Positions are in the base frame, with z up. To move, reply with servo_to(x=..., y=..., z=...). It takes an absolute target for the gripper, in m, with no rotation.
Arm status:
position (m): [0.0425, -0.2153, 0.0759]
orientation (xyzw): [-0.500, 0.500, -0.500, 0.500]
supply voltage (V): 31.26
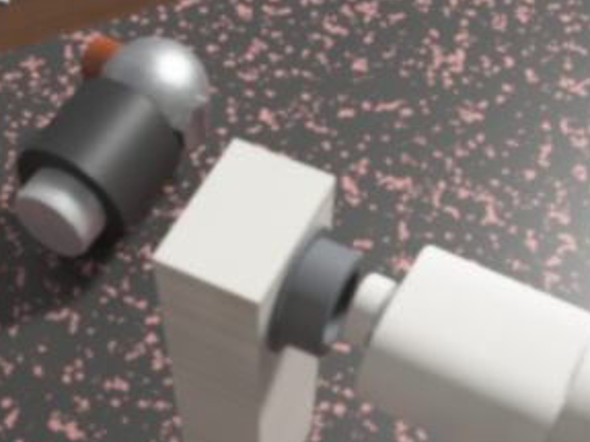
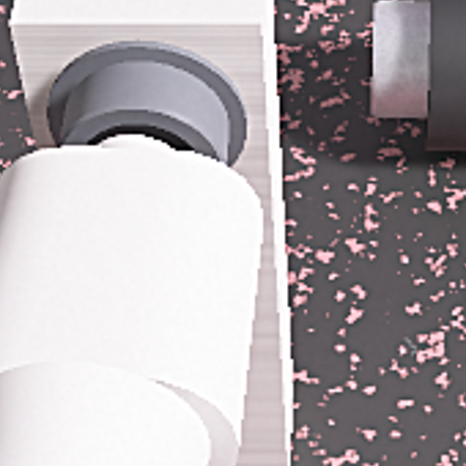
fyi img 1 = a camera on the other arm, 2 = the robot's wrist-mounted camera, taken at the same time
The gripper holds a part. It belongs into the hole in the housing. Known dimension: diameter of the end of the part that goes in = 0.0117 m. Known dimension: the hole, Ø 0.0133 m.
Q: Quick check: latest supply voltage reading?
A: 31.26 V
